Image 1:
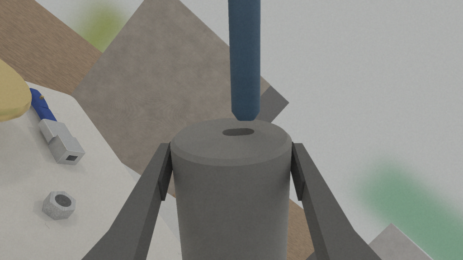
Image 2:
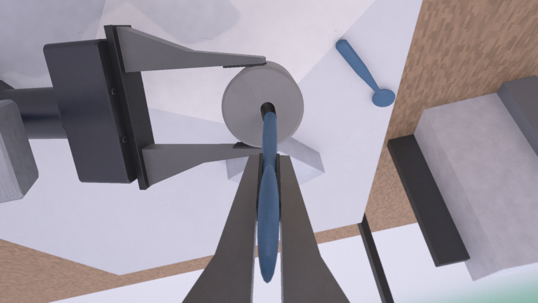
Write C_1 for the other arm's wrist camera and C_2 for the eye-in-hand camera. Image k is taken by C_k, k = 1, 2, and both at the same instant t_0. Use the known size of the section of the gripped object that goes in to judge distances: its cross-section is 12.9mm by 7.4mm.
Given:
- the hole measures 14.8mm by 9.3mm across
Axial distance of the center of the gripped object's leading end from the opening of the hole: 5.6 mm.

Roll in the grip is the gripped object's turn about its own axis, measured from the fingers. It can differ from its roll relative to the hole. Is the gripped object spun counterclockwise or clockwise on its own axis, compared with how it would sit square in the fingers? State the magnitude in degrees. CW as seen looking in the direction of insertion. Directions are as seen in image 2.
0 degrees
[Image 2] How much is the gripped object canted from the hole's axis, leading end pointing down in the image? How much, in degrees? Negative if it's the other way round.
0
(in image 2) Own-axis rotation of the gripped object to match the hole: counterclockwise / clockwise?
counterclockwise
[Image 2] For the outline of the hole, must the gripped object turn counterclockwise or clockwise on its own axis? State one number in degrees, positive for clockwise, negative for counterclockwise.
-12
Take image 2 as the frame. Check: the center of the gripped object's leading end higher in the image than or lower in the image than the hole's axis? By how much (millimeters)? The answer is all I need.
lower, 4 mm
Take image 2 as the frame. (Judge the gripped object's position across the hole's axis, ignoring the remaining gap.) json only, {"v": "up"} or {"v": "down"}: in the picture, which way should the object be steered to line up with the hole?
{"v": "up"}
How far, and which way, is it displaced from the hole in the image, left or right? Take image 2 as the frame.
1 mm right
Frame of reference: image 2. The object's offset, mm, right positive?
1 mm
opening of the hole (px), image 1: (238, 131)
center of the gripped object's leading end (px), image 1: (245, 119)
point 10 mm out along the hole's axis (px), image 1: (237, 110)
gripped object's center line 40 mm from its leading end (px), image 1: (244, 25)
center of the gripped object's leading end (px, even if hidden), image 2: (270, 120)
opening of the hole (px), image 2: (268, 113)
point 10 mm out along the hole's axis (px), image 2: (268, 116)
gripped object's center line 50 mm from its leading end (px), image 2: (269, 141)
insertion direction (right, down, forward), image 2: [0.00, -0.30, 0.95]
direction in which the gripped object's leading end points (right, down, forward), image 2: [0.01, -0.29, 0.96]
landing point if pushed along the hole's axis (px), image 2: (270, 118)
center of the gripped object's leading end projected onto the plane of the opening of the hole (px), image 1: (246, 131)
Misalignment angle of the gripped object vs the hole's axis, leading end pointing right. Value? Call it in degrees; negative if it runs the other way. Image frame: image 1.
0
